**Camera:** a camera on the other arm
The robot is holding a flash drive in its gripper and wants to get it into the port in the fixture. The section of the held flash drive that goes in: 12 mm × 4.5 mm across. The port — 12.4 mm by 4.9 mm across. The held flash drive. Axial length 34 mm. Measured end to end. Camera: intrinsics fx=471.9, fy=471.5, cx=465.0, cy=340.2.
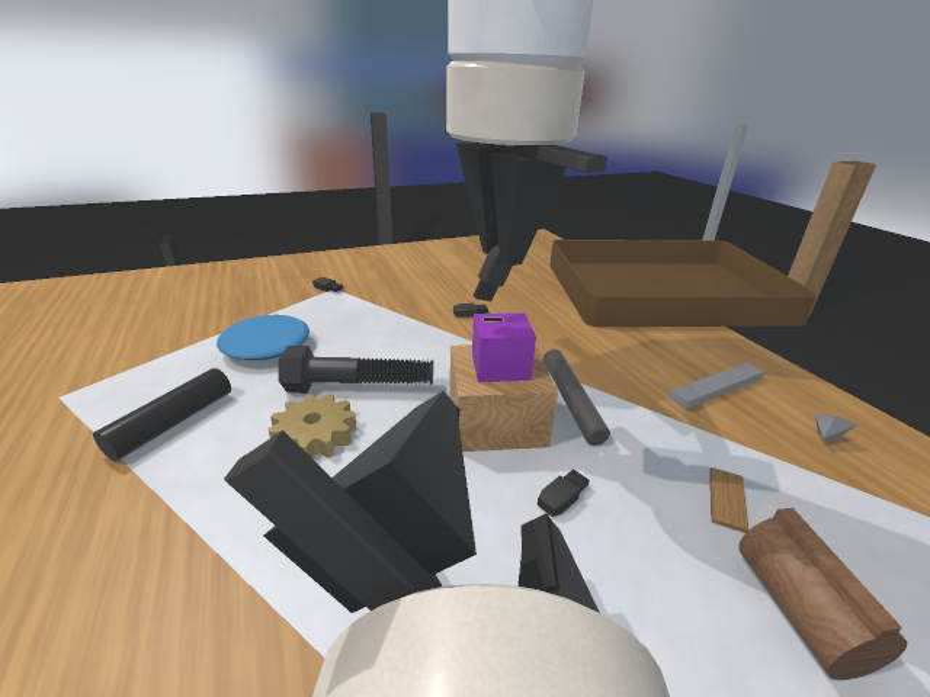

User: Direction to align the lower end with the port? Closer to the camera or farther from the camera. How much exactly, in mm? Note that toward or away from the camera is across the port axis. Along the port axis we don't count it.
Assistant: 7.3 mm farther
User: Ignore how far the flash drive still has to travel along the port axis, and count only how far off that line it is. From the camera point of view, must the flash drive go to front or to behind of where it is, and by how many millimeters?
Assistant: To behind, 7.3 mm
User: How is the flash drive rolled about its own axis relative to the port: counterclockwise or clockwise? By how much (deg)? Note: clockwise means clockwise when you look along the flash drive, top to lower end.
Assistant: Unclear from this view: probably between 6.0° clockwise and 29.0° counterclockwise. I'd look again from closer, or from another side.
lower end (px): x=482, y=298
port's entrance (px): x=493, y=319
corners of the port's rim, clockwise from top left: x=483, y=318, x=501, y=317, x=503, y=321, x=484, y=321
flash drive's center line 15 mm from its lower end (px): x=492, y=277
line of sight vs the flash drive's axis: 70.5°
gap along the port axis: 17.7 mm
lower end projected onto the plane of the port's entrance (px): x=480, y=324
